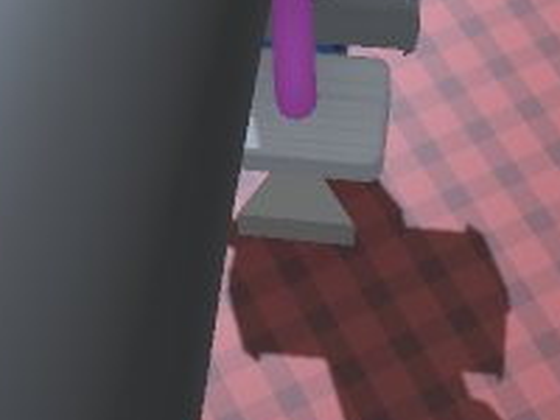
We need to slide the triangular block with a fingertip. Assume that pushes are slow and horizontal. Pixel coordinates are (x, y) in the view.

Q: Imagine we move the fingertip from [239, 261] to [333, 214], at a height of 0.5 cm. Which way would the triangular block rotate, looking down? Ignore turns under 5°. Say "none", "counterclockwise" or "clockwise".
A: counterclockwise
